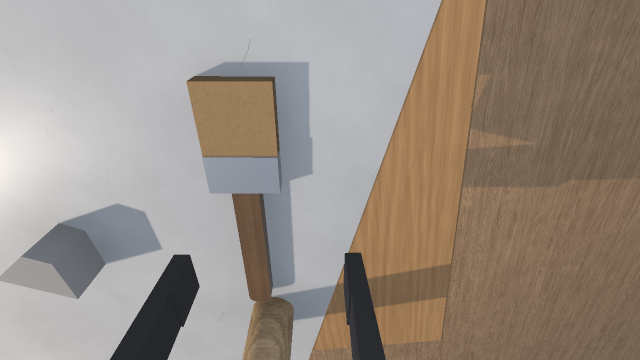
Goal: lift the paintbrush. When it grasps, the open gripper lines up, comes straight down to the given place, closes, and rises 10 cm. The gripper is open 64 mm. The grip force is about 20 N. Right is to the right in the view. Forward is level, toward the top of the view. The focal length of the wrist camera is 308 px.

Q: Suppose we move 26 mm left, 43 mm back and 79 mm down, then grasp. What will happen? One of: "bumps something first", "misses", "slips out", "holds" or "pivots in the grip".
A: holds

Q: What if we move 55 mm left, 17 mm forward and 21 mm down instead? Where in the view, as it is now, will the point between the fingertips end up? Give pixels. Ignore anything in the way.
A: (153, 209)
